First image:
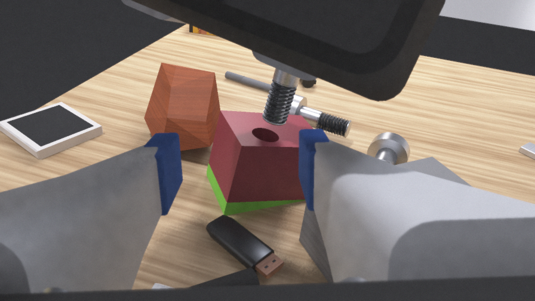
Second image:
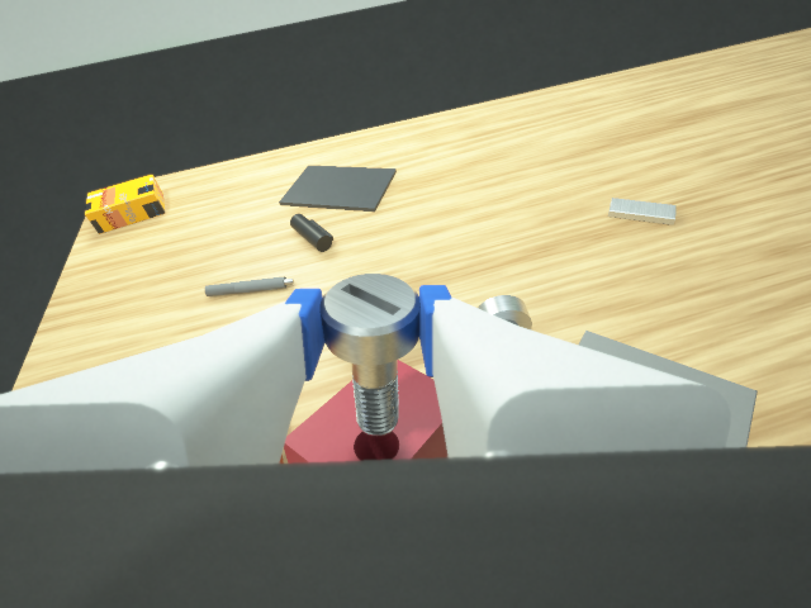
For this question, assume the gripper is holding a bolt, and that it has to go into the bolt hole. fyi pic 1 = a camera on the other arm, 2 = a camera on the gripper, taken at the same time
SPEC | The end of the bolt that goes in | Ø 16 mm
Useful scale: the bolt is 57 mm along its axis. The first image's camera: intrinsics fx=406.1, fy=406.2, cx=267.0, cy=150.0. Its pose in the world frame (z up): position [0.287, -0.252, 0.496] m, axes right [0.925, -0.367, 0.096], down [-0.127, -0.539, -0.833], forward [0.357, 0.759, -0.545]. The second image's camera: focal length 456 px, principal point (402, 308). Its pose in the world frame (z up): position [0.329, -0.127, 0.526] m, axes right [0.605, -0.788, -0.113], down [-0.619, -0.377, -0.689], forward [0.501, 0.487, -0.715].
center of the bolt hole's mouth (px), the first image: (265, 134)
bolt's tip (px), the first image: (273, 119)
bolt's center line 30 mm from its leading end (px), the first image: (287, 75)
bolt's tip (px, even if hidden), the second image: (377, 419)
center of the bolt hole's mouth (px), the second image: (376, 445)
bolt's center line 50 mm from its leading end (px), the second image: (371, 317)
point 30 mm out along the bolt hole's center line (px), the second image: (372, 392)
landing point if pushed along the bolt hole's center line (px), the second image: (378, 435)
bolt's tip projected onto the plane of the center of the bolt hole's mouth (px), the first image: (269, 133)
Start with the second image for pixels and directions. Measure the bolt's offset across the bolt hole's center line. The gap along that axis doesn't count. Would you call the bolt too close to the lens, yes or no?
No
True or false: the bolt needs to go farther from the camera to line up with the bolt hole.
False
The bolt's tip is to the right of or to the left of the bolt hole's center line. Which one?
right
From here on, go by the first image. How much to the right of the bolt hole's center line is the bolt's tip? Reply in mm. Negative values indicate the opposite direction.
2.4
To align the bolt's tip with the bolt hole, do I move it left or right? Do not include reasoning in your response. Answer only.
left
